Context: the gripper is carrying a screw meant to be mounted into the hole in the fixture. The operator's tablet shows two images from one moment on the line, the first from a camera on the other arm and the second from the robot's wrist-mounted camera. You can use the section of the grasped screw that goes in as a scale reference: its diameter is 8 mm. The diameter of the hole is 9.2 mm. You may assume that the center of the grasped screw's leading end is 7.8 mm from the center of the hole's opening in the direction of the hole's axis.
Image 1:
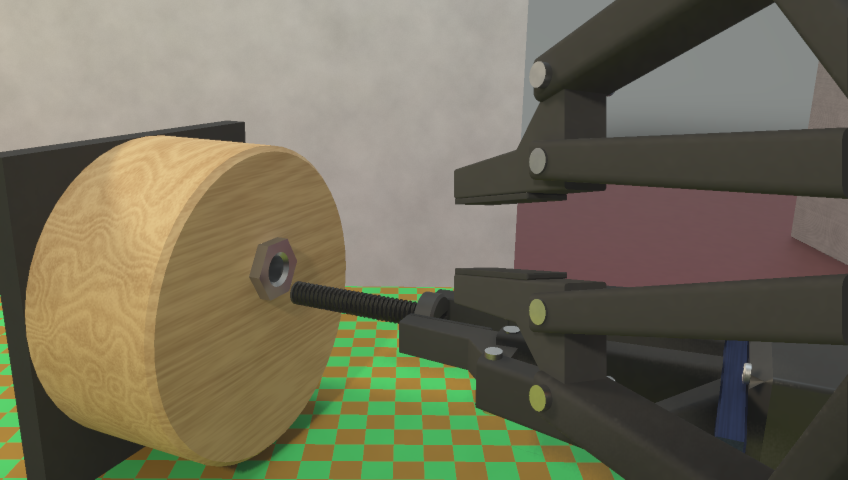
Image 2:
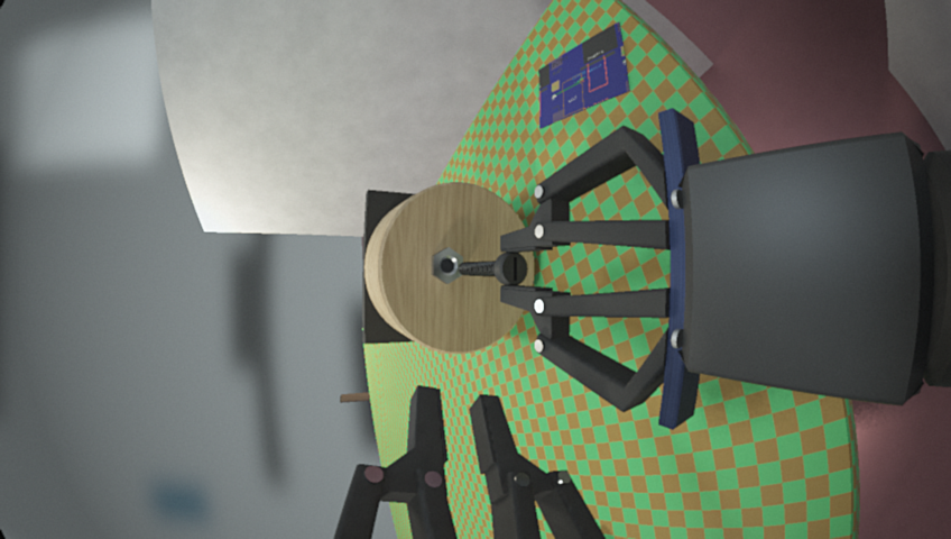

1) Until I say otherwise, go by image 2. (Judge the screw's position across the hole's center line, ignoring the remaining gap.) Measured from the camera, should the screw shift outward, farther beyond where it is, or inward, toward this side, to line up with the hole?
Inward
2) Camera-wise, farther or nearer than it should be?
Farther
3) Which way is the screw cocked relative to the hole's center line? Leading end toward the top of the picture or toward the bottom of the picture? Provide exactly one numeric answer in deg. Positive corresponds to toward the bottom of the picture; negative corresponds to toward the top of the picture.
0
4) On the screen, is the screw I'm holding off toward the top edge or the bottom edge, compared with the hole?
bottom
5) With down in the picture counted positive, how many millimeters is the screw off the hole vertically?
2 mm
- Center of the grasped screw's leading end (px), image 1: (296, 292)
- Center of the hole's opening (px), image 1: (279, 269)
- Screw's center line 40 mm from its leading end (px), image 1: (405, 312)
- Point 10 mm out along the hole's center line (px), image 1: (304, 273)
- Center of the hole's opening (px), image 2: (448, 265)
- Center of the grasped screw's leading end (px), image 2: (464, 268)
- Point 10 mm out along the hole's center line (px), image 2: (455, 265)
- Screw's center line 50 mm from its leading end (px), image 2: (512, 268)
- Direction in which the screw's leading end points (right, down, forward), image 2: [-0.49, 0.00, 0.87]
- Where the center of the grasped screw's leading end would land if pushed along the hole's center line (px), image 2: (458, 268)
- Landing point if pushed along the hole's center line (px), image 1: (276, 288)
